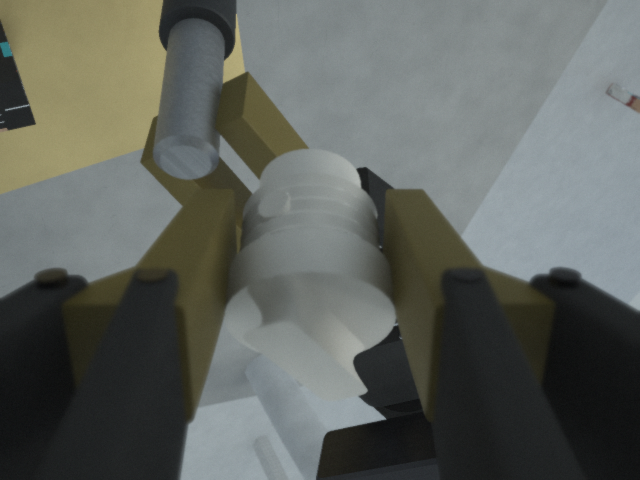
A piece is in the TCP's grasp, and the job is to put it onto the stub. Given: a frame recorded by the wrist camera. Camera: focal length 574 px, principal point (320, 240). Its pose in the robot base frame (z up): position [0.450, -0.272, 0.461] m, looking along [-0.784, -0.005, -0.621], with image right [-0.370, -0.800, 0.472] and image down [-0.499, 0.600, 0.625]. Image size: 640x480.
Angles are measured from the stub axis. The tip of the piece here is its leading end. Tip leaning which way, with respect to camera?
Away from the camera.
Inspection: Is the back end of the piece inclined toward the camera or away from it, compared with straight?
The back end is inclined 5° toward the camera.
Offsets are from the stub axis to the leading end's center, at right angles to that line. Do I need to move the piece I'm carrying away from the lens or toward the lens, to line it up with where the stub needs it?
I need to move it away from the lens.
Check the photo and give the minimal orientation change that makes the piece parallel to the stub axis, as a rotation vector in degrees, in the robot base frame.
[1, -5, 3]
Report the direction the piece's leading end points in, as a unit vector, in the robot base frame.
[-0.10, -0.46, -0.88]
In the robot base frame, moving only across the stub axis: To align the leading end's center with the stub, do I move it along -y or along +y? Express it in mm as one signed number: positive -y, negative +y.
-28.0
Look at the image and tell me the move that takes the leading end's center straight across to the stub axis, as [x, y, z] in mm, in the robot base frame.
[12.4, 28.0, -14.1]
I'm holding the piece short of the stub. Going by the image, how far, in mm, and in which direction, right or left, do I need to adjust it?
33.5 mm, left
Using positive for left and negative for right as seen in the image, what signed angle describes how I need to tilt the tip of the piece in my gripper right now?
3°
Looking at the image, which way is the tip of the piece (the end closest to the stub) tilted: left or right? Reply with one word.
right
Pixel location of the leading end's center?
(310, 185)
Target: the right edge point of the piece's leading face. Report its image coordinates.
(359, 189)
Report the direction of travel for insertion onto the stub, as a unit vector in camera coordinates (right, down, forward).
[-0.06, -0.83, 0.56]
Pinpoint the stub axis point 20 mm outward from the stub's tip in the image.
(180, 222)
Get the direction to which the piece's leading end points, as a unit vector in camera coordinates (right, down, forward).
[-0.01, -0.78, 0.63]
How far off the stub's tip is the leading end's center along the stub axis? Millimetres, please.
10.1 mm
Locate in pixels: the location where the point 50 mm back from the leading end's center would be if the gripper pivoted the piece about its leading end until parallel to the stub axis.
(321, 363)
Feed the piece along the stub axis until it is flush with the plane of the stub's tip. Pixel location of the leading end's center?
(308, 157)
